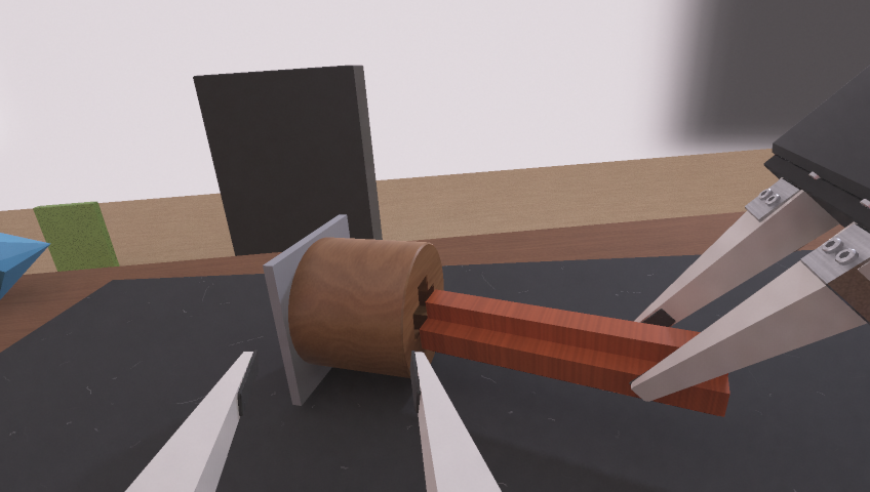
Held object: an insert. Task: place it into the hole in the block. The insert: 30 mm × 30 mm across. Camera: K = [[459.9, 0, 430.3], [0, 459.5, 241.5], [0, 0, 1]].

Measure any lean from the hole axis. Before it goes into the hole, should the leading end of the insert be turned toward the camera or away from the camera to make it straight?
toward
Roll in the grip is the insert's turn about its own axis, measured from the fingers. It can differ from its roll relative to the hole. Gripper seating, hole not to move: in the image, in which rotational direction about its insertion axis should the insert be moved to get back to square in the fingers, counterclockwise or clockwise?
Clockwise
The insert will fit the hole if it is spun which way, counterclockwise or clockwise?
clockwise
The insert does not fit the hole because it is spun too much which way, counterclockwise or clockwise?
counterclockwise
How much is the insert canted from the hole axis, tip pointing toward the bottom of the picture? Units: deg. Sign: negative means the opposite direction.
-4.6
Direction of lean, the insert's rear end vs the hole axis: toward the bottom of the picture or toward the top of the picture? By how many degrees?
4.6° down
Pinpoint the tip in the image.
(433, 320)
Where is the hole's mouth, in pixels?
(424, 310)
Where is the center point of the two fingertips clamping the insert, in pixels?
(632, 364)
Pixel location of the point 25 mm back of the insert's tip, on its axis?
(481, 329)
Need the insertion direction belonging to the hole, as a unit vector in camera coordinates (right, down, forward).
[-0.95, -0.05, 0.29]
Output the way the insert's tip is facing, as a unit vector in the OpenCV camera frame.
[-0.90, -0.10, 0.43]
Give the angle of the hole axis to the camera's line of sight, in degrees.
72.8
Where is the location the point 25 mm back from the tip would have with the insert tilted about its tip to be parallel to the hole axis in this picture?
(483, 325)
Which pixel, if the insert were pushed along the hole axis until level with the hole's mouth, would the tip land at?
(425, 319)
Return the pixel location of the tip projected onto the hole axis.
(433, 311)
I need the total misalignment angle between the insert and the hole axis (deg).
9.0
